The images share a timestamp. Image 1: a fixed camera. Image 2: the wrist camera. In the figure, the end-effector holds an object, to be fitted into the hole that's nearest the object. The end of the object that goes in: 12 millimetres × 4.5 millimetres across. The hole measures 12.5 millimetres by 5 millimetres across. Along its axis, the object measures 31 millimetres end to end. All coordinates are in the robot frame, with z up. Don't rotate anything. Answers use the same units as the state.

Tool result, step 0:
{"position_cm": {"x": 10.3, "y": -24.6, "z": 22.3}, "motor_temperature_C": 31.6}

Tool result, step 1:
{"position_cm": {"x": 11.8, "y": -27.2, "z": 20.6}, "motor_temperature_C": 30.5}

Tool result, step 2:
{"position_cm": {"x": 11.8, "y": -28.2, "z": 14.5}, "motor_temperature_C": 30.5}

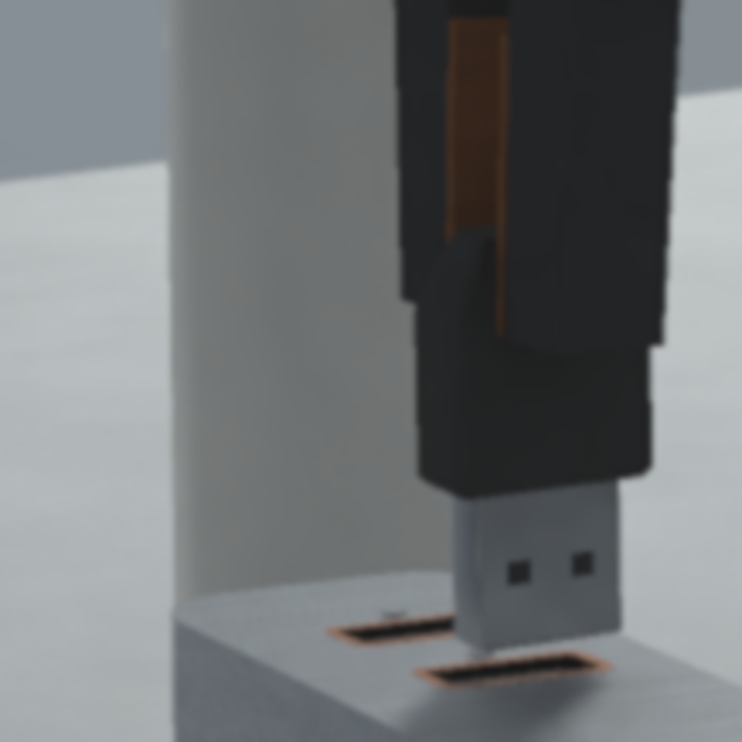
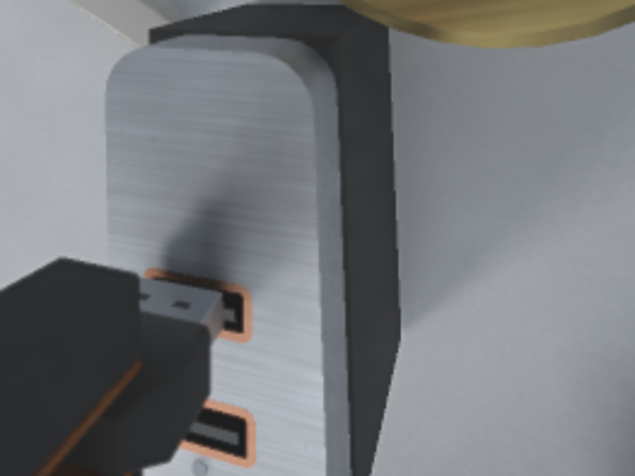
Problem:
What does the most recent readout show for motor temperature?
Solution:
30.5 C

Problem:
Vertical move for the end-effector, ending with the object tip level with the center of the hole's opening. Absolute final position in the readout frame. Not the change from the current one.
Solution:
{"x": 11.8, "y": -28.2, "z": 14.2}

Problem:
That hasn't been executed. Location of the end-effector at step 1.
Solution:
{"x": 11.8, "y": -27.2, "z": 20.6}

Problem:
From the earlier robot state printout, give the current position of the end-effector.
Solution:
{"x": 11.8, "y": -28.2, "z": 14.5}
